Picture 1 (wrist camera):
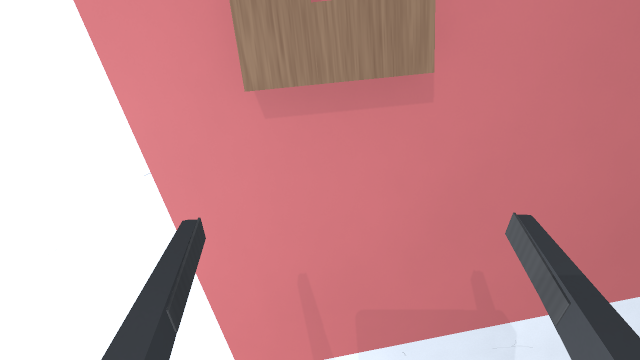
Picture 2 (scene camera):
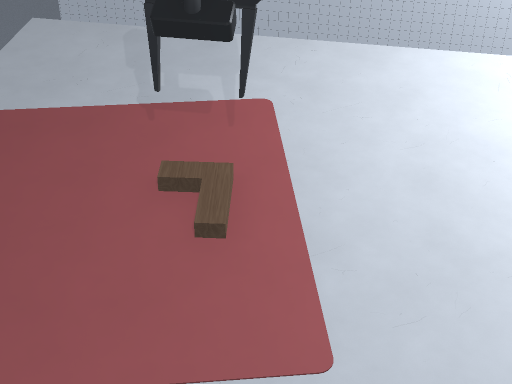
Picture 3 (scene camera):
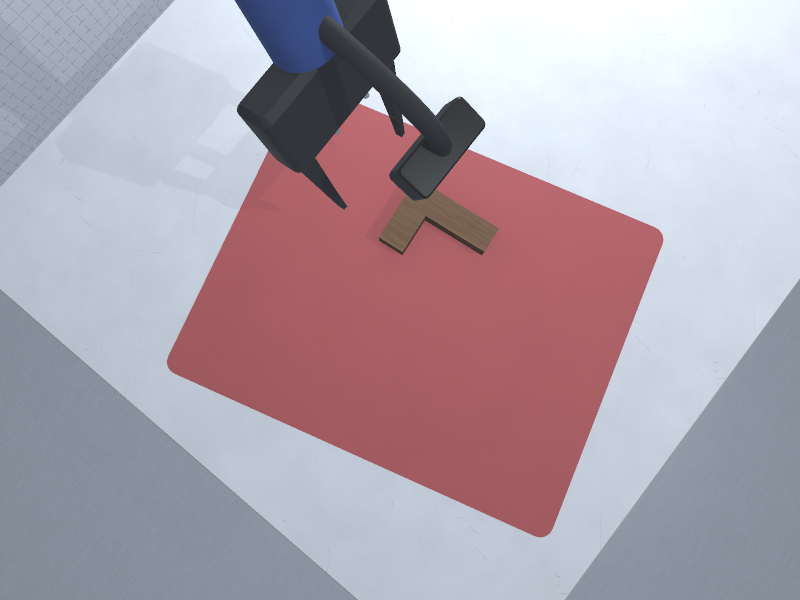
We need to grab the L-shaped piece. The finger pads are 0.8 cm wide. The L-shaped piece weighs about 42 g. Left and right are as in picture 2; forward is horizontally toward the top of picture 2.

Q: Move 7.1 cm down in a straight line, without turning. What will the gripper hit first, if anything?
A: Nothing
